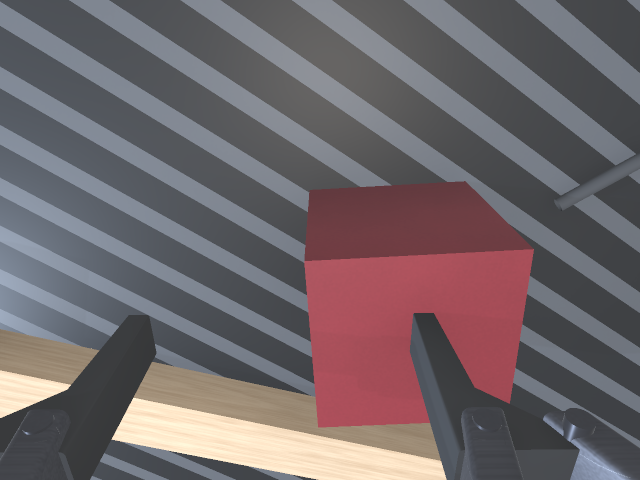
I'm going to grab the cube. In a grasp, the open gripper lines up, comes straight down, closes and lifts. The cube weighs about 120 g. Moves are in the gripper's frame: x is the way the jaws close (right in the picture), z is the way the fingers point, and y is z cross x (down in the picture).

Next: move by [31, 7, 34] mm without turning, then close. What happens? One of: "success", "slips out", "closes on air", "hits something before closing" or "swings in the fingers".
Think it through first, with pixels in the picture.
Open fingertips: [288, 288] and [486, 287]
Their height above the table: 19 mm
Way in: clear.
The fingers overlap it by 33 mm from their tips.
Width at the pads: 51 mm
Once gripped, the pads press on it head-on.
Weight: about 120 g
Center of mass: [398, 293], 2 mm horizontally from the middle of where it's gripped
The pads can hold that.
Answer: success

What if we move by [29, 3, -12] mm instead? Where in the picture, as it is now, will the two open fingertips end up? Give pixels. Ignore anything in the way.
[267, 379] and [551, 377]

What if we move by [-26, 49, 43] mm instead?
[144, 371] and [311, 370]

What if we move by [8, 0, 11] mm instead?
[195, 309] and [432, 308]
